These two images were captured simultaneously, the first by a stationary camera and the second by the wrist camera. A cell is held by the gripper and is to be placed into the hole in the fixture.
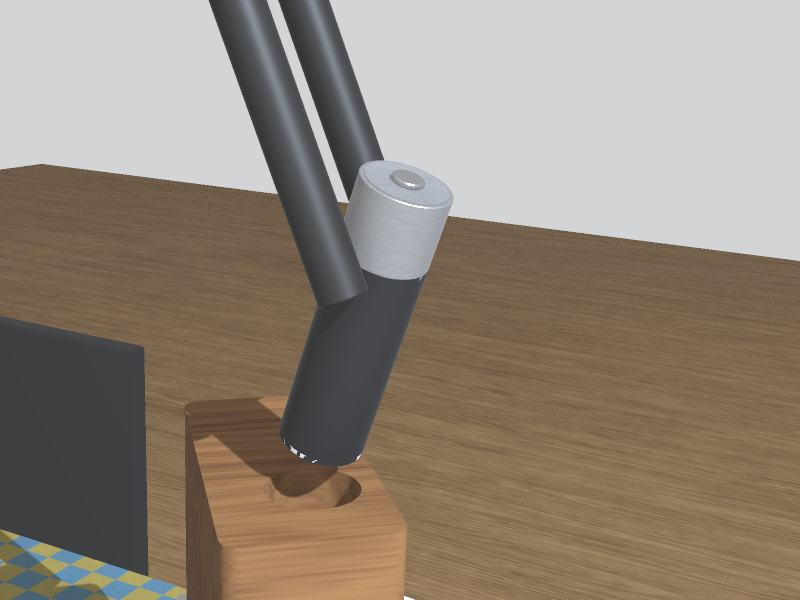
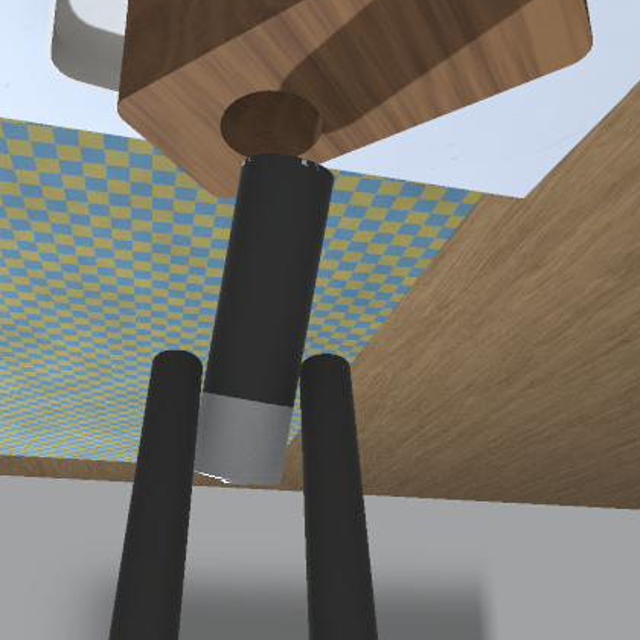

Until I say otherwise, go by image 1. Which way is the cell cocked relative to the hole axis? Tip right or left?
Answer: Left

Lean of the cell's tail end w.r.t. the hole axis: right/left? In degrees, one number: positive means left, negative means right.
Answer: -13.8

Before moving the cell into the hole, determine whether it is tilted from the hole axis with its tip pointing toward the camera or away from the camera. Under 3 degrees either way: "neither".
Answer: Away

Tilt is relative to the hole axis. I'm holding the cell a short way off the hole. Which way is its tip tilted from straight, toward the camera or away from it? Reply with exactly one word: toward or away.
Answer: away

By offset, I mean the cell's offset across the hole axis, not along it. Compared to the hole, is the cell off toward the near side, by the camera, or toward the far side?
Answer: Toward the far side, 4 mm.

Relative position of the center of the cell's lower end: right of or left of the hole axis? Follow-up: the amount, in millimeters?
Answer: Right, 2 mm
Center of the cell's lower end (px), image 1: (321, 438)
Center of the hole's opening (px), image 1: (312, 488)
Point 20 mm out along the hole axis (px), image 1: (314, 409)
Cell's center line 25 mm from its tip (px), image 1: (349, 354)
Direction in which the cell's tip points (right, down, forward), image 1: [-0.29, 0.83, 0.47]
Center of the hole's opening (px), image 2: (271, 128)
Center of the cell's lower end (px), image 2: (288, 170)
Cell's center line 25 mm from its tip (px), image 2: (269, 280)
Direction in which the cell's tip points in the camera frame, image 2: [0.17, -0.98, -0.02]
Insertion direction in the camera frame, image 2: [0.03, -0.95, 0.30]
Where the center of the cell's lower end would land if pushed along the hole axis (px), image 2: (288, 129)
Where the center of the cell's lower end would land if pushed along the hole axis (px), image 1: (320, 481)
